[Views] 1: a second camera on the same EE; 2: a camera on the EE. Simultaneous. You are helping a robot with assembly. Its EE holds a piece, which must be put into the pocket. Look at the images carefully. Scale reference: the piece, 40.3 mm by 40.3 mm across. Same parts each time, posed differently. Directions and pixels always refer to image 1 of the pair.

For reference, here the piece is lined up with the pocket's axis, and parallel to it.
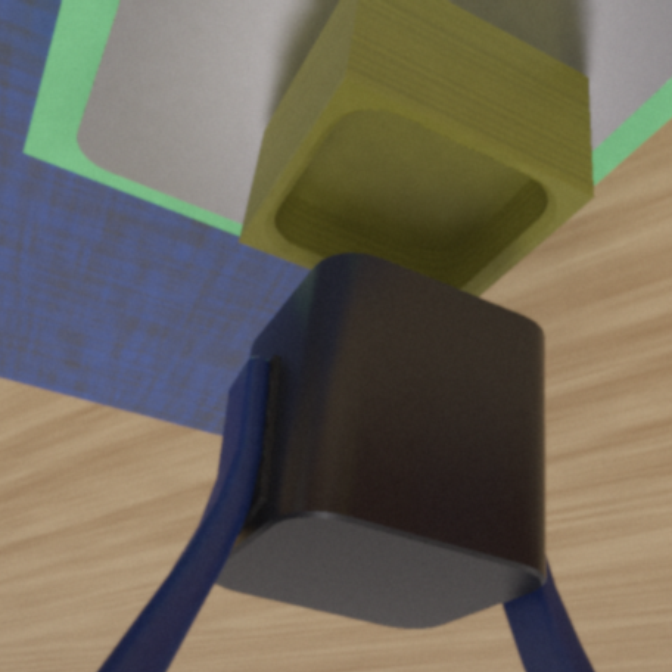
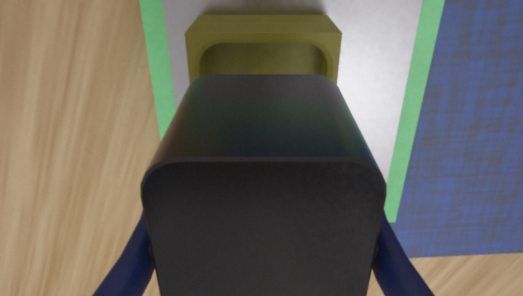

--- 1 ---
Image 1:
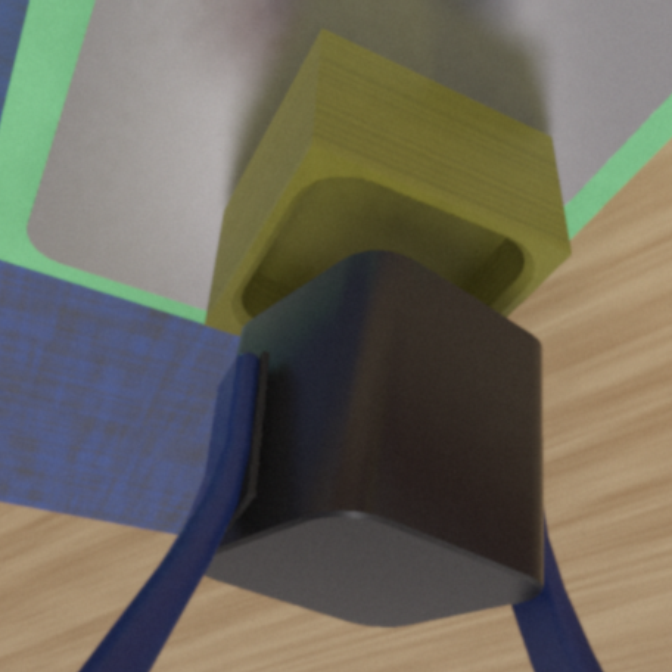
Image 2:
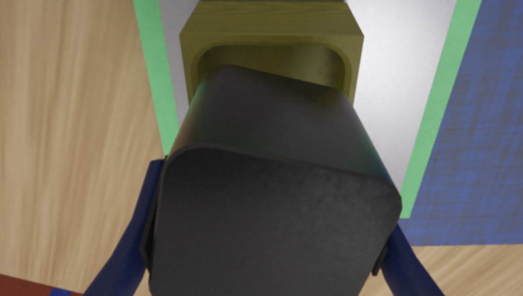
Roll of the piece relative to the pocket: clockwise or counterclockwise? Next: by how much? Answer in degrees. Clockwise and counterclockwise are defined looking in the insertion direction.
clockwise, 13 degrees
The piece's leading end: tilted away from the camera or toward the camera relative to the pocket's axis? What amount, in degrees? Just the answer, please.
toward, 6 degrees
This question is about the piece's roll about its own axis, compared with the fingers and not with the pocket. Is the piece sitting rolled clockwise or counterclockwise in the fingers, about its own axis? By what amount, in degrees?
clockwise, 13 degrees
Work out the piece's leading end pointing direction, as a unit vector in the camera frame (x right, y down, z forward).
[0.09, -0.84, 0.53]
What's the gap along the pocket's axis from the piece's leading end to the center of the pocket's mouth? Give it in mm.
12.3 mm

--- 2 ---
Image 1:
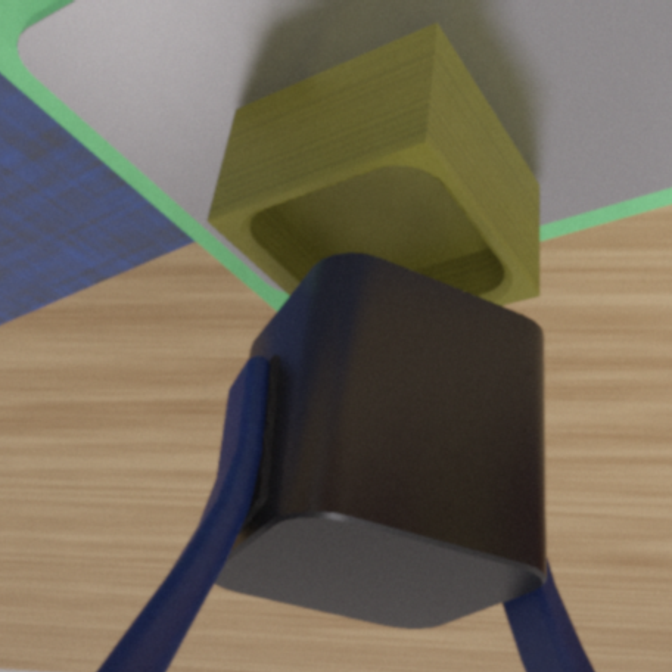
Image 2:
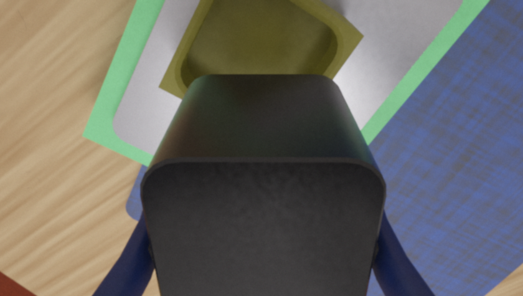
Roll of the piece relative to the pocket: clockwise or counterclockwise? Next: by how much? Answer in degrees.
counterclockwise, 31 degrees
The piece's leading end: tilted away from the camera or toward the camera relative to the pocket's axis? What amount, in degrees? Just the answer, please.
0 degrees
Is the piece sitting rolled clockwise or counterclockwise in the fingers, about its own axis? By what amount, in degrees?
0 degrees
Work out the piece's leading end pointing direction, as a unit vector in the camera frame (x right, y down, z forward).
[0.08, -0.84, 0.53]
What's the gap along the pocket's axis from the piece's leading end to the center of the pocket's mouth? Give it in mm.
27.8 mm

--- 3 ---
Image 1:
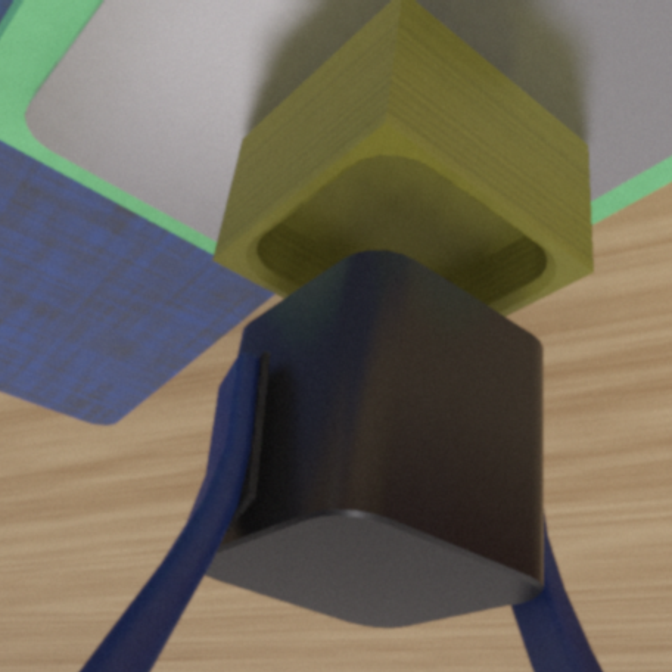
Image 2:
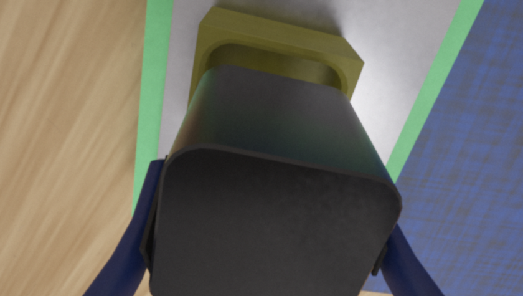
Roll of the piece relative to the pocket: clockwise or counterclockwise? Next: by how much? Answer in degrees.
0 degrees
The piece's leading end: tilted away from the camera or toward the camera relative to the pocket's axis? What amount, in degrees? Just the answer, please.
0 degrees
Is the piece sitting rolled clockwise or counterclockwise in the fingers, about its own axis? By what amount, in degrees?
clockwise, 13 degrees
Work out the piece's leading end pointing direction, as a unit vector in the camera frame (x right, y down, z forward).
[0.09, -0.84, 0.53]
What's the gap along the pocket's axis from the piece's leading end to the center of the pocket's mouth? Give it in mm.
16.1 mm

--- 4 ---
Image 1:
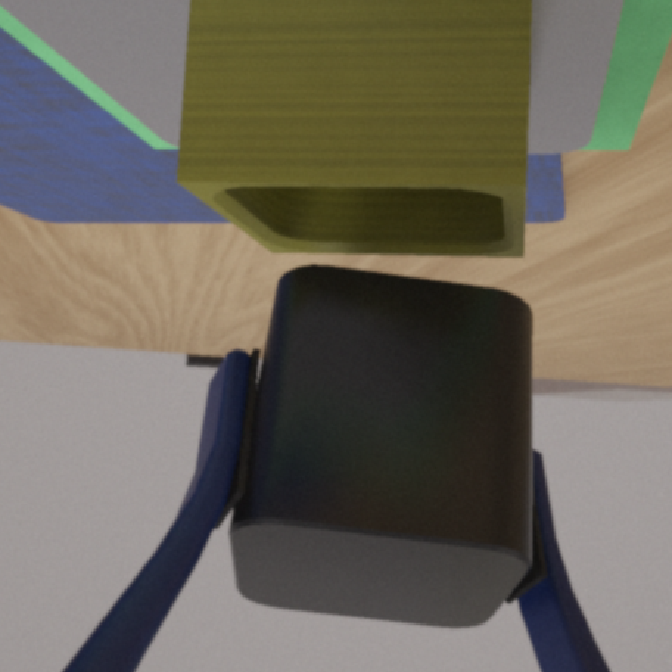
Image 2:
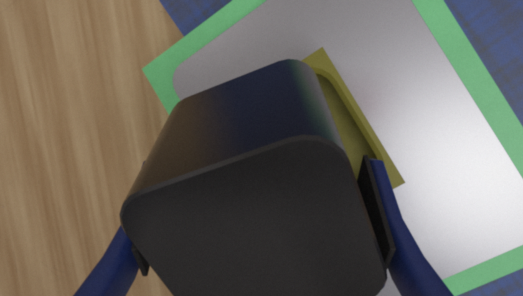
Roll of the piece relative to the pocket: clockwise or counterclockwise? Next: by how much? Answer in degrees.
clockwise, 13 degrees
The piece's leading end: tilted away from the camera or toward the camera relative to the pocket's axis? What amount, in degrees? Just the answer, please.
away, 26 degrees
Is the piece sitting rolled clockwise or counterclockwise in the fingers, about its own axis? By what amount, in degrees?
counterclockwise, 22 degrees
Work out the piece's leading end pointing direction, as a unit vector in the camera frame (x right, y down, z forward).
[0.09, -0.84, 0.53]
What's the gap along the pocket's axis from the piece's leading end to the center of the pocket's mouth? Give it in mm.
18.5 mm
